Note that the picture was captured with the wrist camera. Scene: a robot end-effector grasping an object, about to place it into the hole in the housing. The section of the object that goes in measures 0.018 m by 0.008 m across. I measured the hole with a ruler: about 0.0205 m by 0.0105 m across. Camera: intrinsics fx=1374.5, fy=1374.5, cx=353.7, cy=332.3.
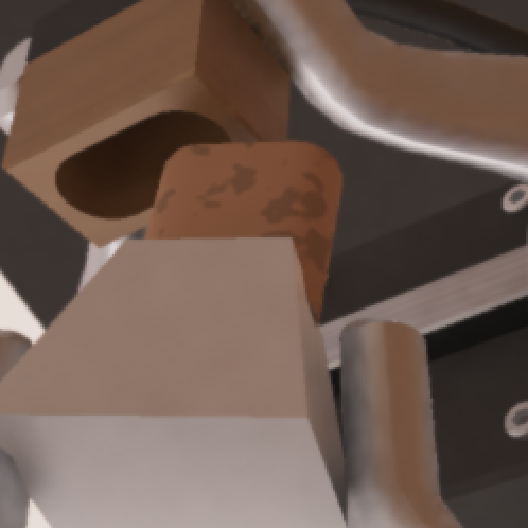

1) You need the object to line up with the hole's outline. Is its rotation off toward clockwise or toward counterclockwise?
It's off toward clockwise.
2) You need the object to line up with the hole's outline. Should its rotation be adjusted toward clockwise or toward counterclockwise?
It should be adjusted toward counterclockwise.
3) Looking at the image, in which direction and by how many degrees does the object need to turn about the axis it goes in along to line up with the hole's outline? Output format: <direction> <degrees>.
counterclockwise 22.8
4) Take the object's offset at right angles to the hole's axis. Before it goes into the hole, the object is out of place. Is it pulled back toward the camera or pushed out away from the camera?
Pulled back
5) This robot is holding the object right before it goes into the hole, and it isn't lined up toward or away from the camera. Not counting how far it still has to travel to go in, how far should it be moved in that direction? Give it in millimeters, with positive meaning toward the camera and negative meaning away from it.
-6.3 mm
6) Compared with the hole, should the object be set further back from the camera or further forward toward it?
Further back
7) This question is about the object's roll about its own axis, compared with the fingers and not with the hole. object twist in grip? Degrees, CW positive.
-10.2°
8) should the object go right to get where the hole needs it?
no
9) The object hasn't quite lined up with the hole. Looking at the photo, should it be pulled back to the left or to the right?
It should be pulled back to the left.
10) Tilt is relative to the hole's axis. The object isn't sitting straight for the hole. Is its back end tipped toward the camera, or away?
Away
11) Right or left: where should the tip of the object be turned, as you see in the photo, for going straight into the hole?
left
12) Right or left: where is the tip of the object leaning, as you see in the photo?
right
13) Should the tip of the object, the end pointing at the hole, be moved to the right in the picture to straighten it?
No
